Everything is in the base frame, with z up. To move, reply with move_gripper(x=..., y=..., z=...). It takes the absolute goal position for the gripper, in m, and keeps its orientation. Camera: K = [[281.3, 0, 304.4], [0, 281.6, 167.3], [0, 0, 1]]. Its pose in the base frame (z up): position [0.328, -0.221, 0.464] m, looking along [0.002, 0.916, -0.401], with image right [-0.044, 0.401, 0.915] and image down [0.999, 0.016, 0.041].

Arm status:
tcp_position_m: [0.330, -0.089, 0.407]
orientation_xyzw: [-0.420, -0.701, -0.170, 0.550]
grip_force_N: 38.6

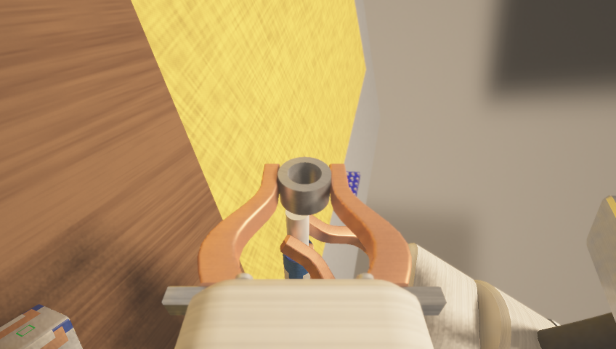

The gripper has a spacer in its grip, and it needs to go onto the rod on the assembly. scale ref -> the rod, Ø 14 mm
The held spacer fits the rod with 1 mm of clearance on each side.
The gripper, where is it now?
[0.330, -0.089, 0.407]

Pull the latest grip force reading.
38.6 N

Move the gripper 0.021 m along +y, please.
move_gripper(x=0.330, y=-0.068, z=0.407)

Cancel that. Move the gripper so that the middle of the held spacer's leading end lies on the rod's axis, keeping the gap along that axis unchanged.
move_gripper(x=0.323, y=-0.082, z=0.399)
